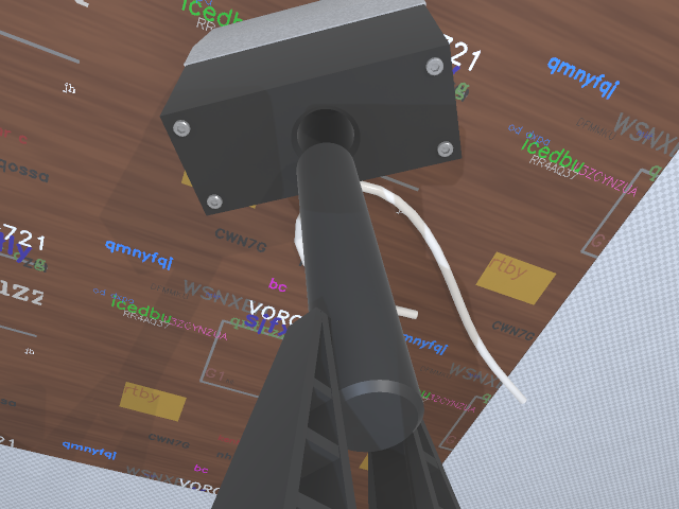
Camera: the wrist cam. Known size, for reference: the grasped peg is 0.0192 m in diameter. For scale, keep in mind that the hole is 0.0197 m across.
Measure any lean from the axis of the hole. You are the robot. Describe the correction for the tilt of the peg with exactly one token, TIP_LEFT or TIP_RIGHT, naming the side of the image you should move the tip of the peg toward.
TIP_RIGHT
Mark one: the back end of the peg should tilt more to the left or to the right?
left
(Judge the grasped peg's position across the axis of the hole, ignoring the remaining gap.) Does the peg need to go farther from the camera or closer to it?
Closer to the camera, by 4.8 mm.
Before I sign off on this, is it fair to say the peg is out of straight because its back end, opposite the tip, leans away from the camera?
No
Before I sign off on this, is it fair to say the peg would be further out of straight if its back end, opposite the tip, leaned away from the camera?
No
